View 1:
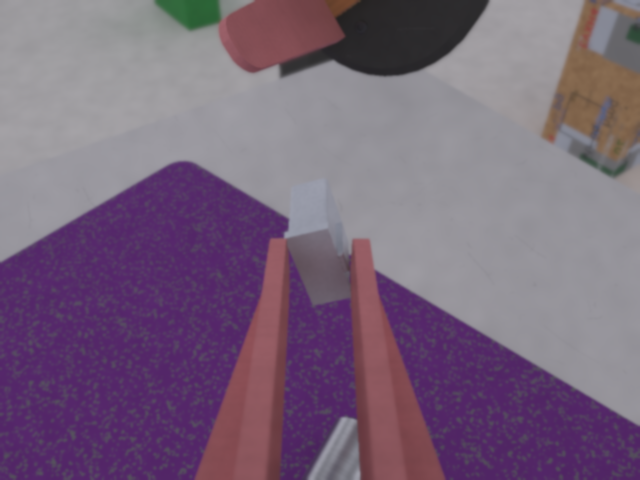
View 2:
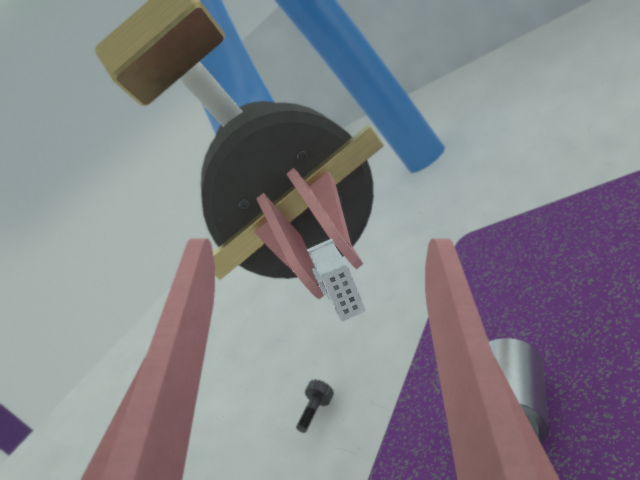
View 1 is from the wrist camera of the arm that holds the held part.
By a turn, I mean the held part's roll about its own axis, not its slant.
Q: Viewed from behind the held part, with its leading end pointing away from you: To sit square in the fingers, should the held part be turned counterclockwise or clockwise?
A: Clockwise

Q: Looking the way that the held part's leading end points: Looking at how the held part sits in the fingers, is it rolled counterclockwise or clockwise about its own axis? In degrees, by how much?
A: 16.6° counterclockwise

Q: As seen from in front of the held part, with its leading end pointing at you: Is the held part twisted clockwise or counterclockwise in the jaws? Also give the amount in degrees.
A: 16.6° clockwise
